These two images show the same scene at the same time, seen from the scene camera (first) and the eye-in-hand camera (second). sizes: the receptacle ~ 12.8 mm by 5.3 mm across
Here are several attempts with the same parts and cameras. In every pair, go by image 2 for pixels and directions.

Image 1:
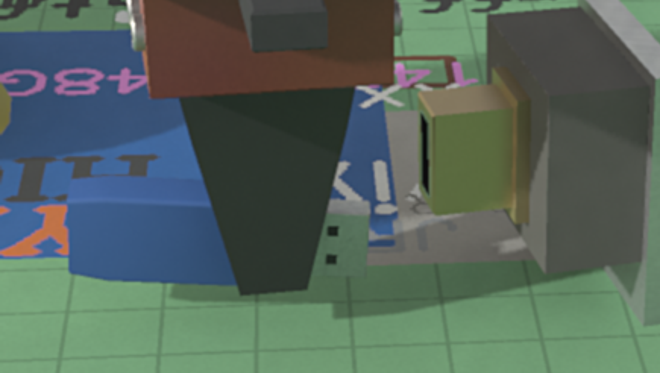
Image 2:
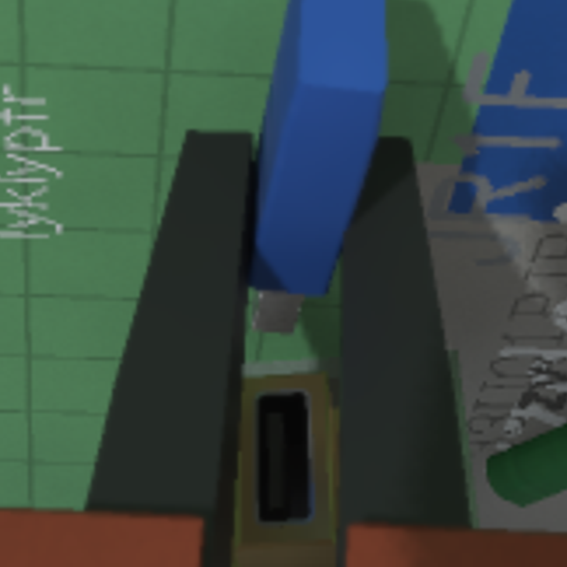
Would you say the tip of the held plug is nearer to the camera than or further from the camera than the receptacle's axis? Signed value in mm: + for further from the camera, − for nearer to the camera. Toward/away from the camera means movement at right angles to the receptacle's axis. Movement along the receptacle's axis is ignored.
14.0
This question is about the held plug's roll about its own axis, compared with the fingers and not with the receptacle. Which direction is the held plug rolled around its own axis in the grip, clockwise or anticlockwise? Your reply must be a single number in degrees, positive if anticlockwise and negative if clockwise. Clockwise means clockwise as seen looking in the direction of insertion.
0
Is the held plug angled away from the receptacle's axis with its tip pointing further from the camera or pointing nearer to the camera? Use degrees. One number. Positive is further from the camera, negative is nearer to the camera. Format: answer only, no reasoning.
6
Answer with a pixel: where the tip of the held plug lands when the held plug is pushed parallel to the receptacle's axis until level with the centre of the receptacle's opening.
(282, 324)

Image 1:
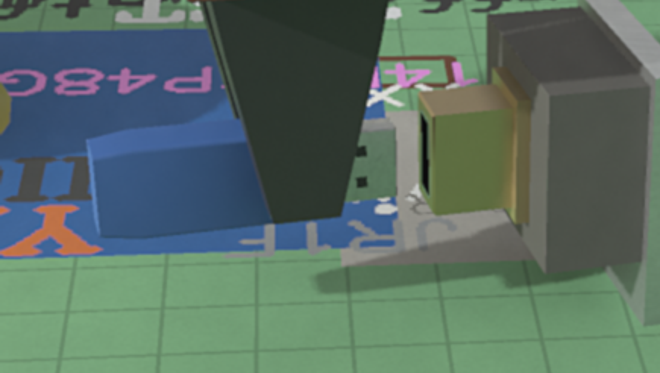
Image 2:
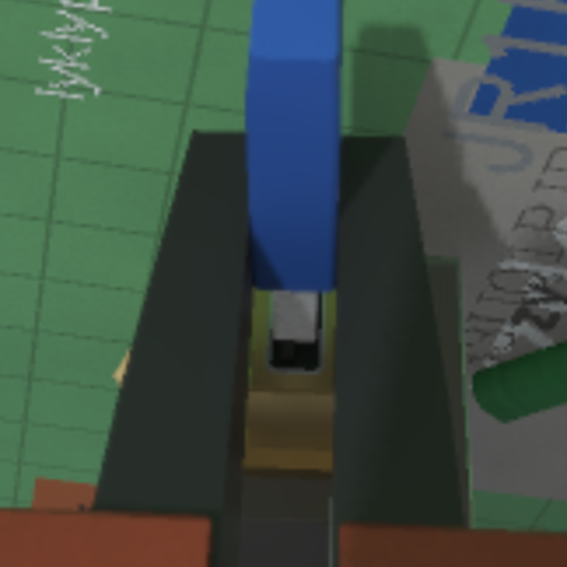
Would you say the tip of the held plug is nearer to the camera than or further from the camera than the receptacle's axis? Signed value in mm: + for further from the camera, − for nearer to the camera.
0.0
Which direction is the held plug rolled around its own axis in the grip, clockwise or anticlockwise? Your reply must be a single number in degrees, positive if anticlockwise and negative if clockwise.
0
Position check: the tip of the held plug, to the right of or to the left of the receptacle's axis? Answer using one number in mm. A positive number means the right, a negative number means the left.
0.0
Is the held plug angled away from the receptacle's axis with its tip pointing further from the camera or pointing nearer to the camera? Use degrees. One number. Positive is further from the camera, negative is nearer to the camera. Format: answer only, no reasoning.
0
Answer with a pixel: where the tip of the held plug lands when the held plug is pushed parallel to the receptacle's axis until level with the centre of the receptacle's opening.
(297, 312)
